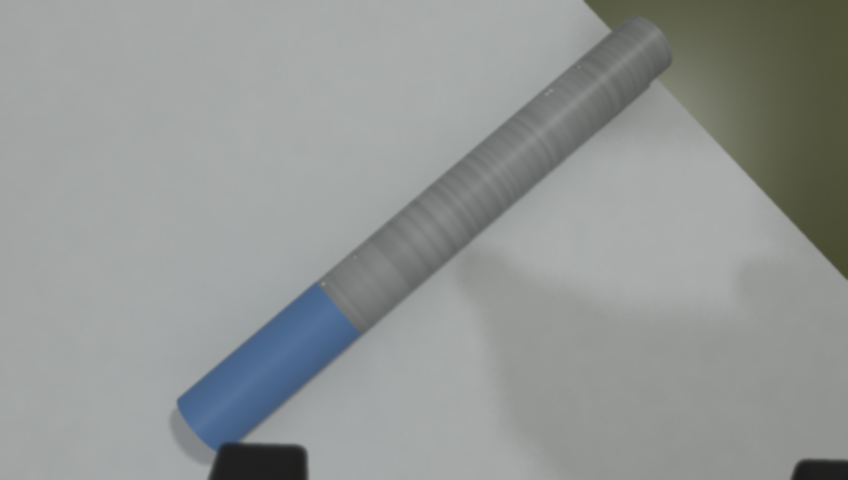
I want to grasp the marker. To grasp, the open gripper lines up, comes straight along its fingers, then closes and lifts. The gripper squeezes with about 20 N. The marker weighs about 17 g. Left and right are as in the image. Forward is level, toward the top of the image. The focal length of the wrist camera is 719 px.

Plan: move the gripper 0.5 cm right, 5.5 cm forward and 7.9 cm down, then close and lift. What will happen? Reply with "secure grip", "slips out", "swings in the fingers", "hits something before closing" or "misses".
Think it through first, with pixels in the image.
Open fingertips: (383, 169) and (608, 178)
Their height above the table: 1.4 cm
Way in: clear.
The fingers overlap it by 0.3 cm from their tips.
They meet a corner or a slope.
That's too steep for friction to hold.
Answer: slips out

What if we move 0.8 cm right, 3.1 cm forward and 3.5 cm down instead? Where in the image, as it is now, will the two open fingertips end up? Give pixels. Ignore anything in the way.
(393, 241) and (708, 252)

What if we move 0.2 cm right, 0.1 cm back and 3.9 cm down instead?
(350, 442) and (670, 451)
